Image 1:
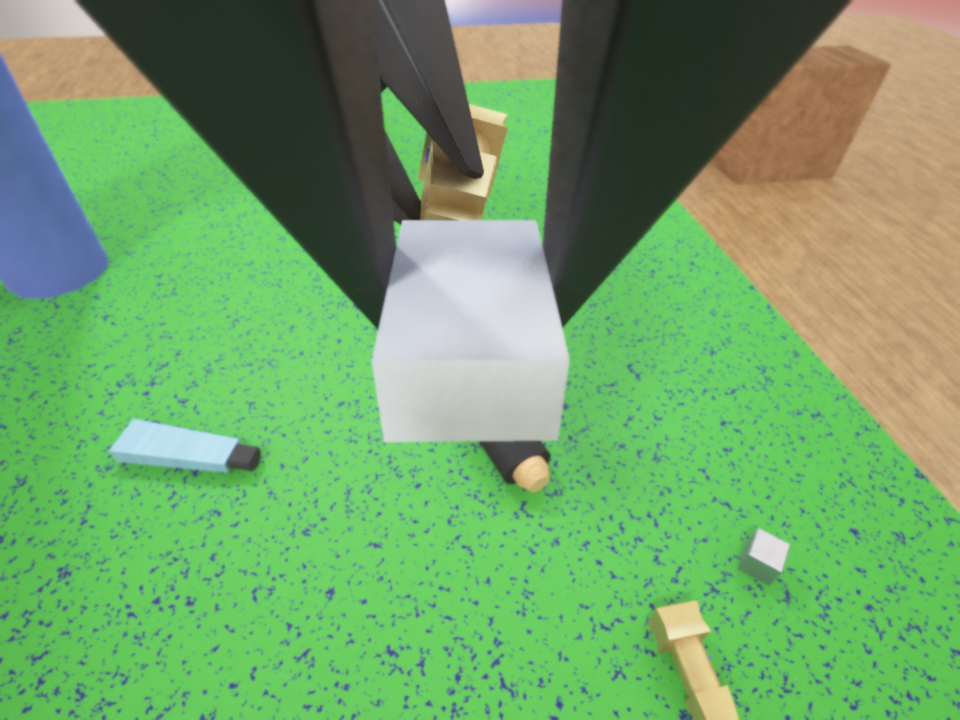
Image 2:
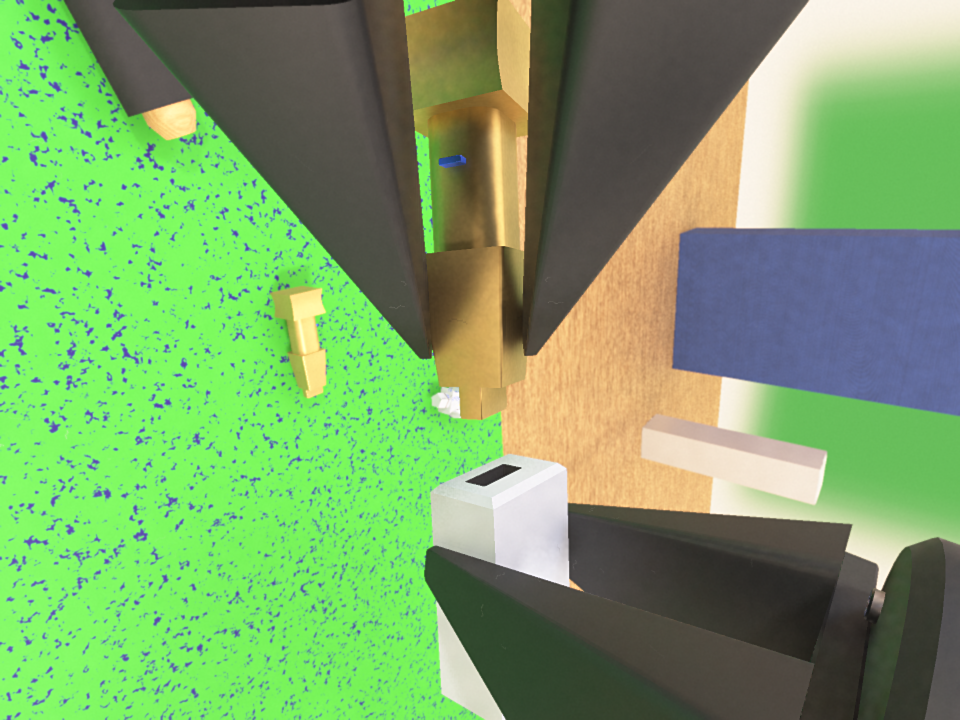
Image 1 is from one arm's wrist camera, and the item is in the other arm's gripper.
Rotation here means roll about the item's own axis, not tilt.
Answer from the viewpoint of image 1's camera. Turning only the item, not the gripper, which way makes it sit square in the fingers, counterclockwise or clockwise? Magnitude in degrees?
clockwise, 25 degrees
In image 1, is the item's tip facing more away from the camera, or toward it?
toward
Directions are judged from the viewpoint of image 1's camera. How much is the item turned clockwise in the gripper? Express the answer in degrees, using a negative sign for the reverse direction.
-25
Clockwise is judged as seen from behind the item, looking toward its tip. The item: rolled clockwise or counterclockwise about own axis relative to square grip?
clockwise
